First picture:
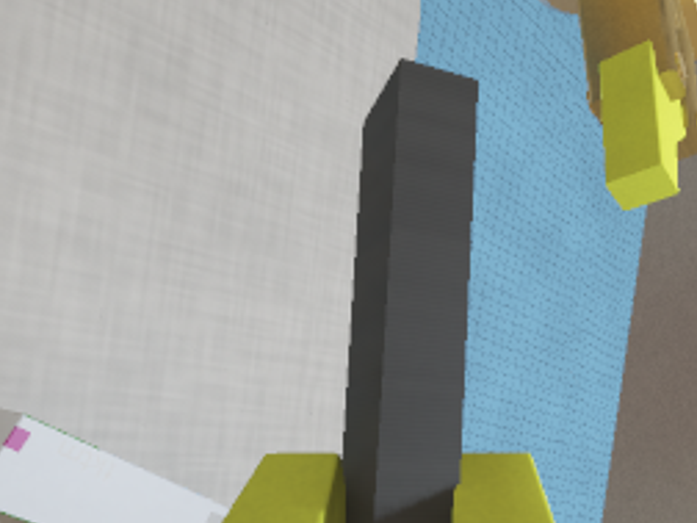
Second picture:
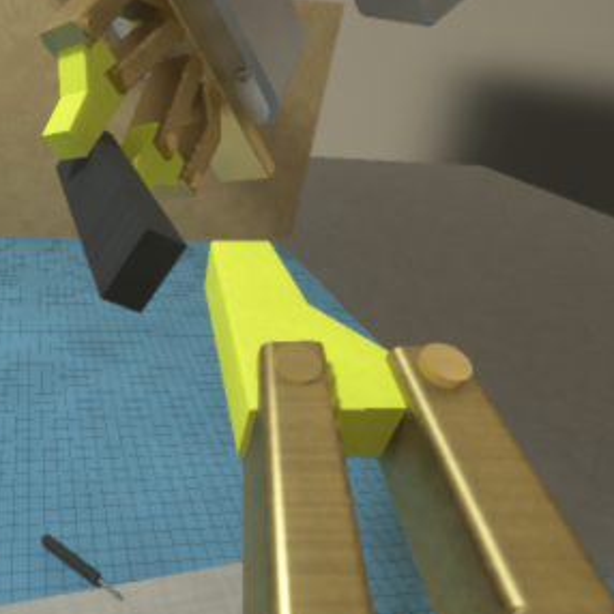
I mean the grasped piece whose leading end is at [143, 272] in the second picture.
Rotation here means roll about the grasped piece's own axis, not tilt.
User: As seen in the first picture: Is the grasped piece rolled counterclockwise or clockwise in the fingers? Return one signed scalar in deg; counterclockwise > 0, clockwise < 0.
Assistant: -24

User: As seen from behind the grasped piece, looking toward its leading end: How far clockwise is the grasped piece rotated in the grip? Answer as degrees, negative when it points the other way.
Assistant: 24

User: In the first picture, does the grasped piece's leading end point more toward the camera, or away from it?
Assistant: Away

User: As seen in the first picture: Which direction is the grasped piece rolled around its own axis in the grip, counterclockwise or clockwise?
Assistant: Clockwise
